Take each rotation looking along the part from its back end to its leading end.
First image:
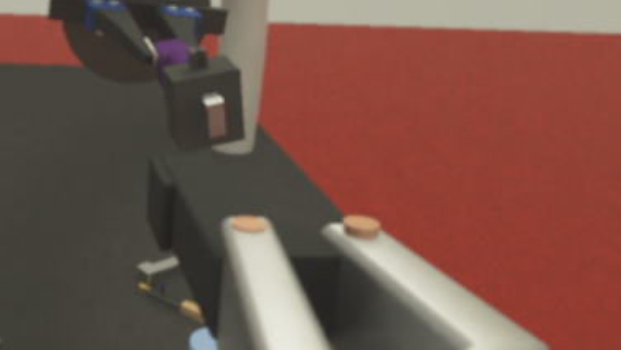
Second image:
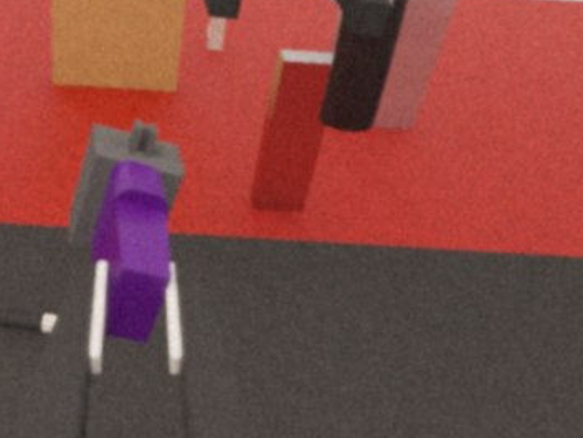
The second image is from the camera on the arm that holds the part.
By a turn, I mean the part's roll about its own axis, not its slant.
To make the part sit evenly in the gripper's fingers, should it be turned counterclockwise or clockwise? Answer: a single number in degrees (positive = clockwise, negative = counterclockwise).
-16

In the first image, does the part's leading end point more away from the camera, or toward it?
Toward
